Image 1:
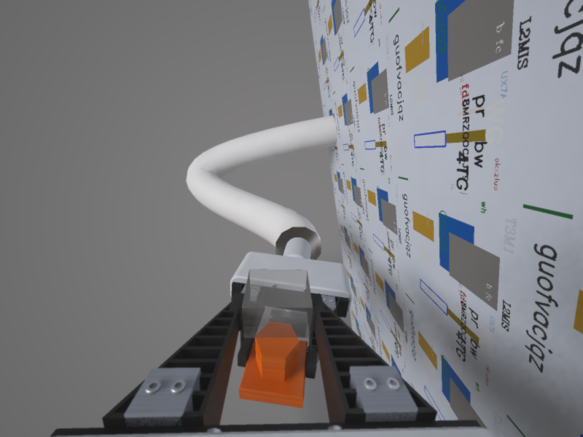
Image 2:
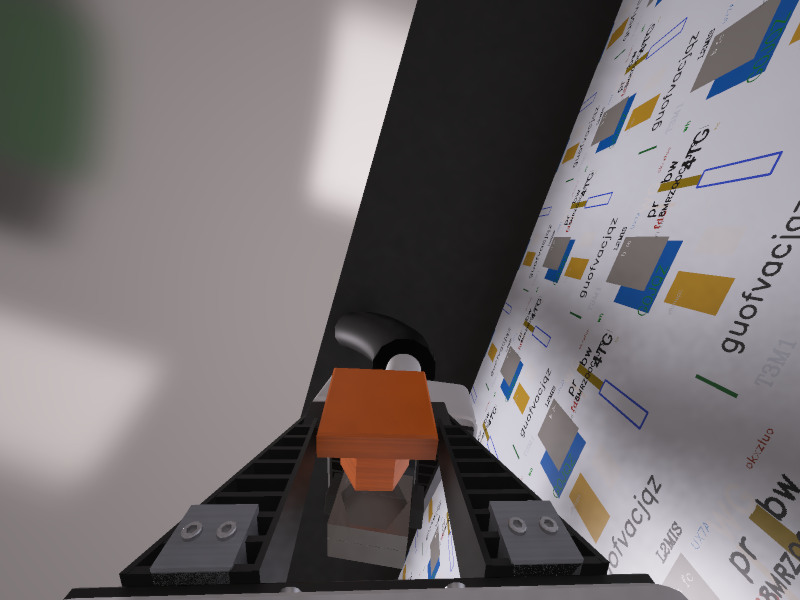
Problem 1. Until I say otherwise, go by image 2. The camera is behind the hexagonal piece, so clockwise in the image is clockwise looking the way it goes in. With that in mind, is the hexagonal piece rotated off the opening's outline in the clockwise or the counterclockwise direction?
It's rotated off in the counterclockwise direction.
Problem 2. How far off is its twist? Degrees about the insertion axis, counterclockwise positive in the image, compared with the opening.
+9
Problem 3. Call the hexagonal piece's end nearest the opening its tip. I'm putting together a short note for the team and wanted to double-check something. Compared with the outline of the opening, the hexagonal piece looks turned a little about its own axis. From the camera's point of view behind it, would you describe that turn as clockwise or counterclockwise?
Counterclockwise
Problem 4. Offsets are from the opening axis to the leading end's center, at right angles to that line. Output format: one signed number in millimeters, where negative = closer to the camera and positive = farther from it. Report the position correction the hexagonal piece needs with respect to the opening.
5.8
